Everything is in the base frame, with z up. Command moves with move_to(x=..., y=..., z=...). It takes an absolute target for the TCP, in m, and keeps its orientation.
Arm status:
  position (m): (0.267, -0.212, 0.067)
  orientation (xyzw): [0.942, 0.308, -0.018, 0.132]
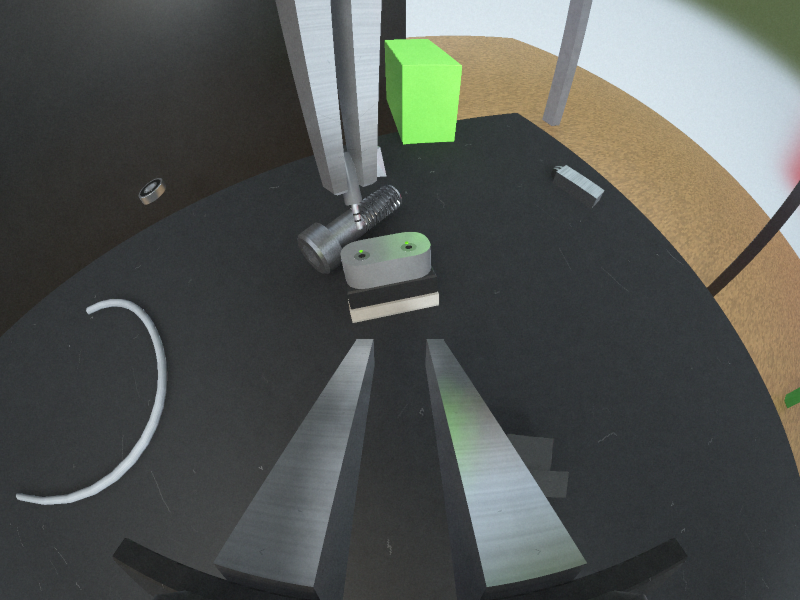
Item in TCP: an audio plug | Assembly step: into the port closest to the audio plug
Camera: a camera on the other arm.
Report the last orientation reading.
[0.942, 0.308, -0.018, 0.132]
